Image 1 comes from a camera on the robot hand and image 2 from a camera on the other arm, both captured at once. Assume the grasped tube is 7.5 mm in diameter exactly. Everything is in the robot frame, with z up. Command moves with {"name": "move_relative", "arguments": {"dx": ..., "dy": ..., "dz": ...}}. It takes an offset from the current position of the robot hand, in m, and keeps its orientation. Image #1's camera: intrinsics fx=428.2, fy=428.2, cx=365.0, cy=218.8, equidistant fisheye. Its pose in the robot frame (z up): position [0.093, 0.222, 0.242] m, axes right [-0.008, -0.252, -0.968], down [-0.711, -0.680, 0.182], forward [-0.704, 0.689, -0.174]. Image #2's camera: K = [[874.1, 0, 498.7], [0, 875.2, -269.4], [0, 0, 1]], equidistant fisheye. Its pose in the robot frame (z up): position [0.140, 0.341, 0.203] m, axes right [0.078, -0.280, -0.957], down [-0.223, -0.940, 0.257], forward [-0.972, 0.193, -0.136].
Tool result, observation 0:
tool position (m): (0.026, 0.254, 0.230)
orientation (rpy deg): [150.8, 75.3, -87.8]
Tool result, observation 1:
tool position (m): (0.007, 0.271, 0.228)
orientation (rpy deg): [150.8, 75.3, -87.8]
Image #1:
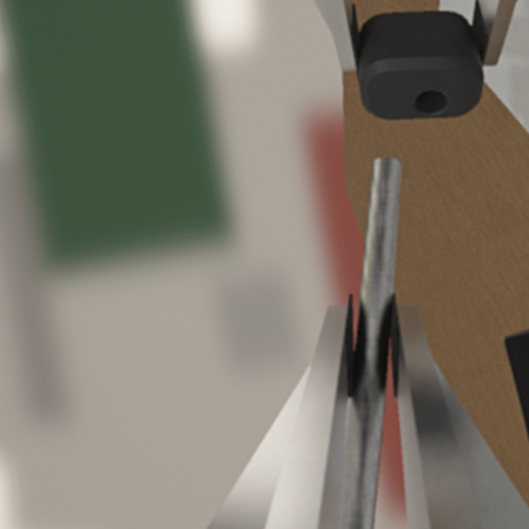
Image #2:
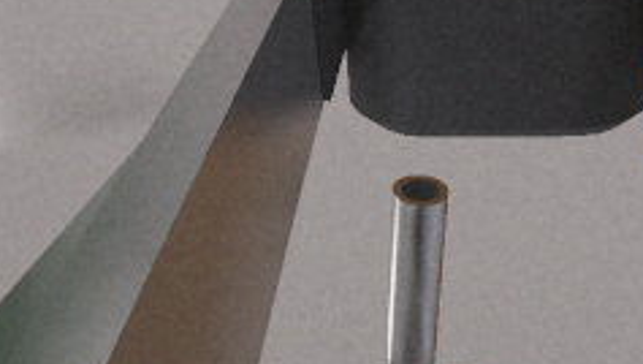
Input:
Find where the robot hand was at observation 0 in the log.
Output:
(0.026, 0.254, 0.230)

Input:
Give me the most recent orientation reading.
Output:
[150.8, 75.3, -87.8]

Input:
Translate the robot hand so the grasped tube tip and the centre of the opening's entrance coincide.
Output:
{"name": "move_relative", "arguments": {"dx": 0.010, "dy": 0.013, "dz": -0.017}}
